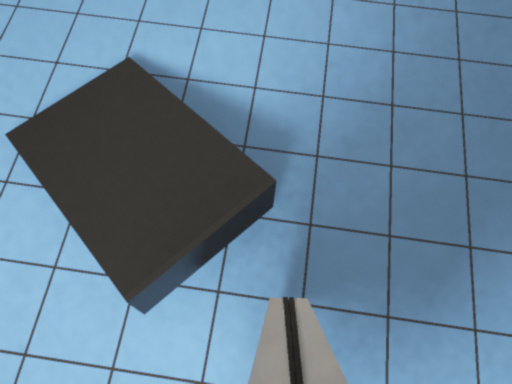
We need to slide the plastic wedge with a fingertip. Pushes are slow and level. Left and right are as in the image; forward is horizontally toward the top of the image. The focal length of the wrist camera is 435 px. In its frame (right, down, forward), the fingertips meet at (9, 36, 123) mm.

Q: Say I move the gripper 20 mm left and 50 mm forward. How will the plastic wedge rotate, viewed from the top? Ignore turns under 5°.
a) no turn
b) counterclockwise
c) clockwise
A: b

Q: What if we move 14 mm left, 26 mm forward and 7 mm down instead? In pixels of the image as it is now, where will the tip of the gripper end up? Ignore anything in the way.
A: (239, 238)

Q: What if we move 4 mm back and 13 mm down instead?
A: (283, 340)
